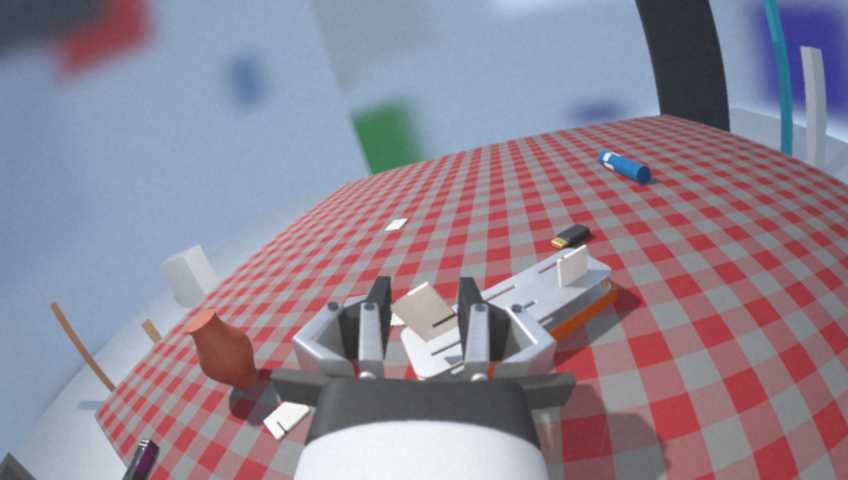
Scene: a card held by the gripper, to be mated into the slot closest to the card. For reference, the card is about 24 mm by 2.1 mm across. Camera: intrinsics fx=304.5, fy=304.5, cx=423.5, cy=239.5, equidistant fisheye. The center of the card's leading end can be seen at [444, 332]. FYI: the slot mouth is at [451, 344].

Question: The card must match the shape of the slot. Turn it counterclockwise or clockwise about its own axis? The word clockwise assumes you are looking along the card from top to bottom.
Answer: Counterclockwise
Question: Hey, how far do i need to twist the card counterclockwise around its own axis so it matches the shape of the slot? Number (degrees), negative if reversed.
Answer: 18
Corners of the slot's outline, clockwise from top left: [431, 352], [469, 334], [472, 336], [432, 355]
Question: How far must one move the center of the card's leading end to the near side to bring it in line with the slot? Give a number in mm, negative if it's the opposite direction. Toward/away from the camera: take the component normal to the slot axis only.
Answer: -4
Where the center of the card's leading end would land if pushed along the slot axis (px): [451, 349]
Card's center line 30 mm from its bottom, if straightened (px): [427, 287]
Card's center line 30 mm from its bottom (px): [409, 297]
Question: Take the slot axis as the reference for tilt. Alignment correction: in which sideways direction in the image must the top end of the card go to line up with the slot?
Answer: Right
